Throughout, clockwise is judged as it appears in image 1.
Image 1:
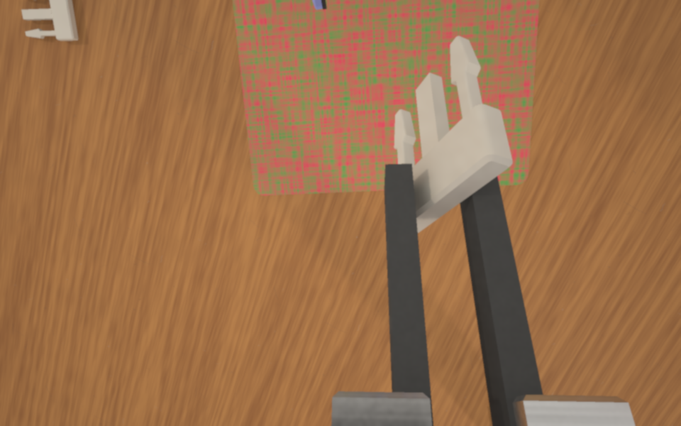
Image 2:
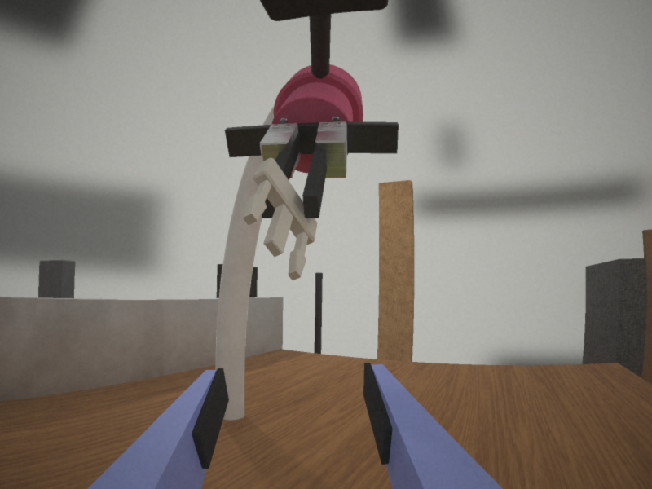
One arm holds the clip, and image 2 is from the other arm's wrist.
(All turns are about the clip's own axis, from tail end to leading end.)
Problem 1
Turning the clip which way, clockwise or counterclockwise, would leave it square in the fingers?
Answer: Counterclockwise
